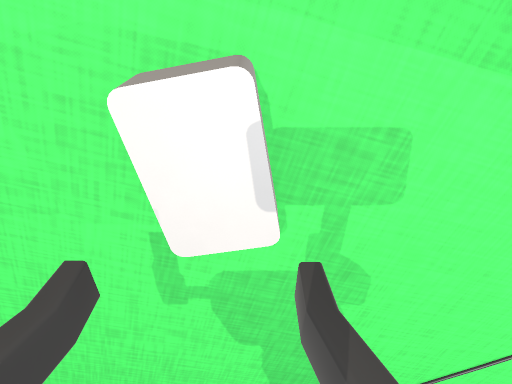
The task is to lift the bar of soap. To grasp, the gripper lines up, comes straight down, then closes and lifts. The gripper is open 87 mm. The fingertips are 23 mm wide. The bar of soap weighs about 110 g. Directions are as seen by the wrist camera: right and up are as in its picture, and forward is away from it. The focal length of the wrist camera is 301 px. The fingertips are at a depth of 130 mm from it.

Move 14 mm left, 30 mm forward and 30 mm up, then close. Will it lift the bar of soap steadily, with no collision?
No

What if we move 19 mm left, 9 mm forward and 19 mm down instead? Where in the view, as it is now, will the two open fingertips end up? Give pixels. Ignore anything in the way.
(63, 315) and (253, 316)

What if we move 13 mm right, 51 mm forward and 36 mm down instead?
(160, 315) and (305, 315)

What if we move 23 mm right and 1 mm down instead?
(146, 281) and (348, 282)

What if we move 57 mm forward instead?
(143, 252) and (284, 253)

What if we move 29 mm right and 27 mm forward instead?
(178, 264) and (344, 265)
